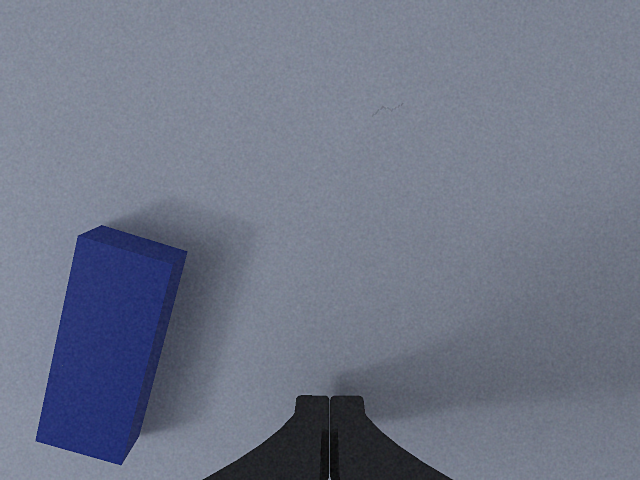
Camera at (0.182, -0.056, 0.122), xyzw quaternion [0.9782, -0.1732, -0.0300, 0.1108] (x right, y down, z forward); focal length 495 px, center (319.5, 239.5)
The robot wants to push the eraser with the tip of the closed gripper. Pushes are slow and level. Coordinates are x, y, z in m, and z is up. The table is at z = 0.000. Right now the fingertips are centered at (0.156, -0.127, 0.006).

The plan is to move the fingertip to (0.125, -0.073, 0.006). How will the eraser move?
It slides, and turns counterclockwise by about 35° (seen from above).
